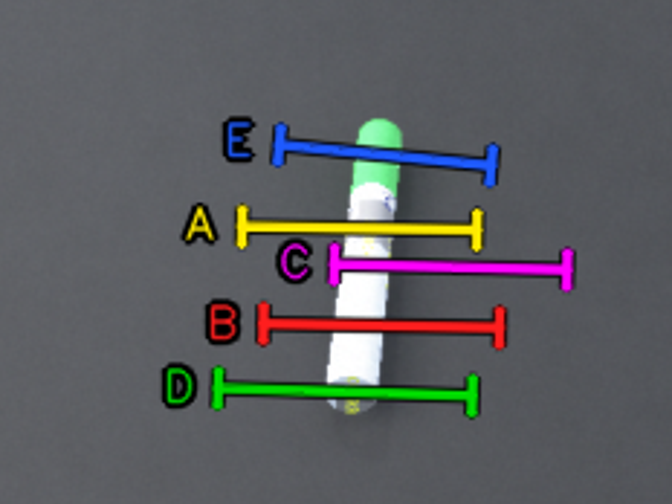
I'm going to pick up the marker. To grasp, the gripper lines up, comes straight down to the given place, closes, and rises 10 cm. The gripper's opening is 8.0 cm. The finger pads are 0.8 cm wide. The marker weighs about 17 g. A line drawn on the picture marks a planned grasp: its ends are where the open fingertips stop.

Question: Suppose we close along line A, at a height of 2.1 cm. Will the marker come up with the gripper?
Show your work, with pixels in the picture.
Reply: Open fingertips: (242, 226) and (476, 230)
Way in: clear.
Between the pads: nothing. They close 0.5 cm short of it.
Answer: No.
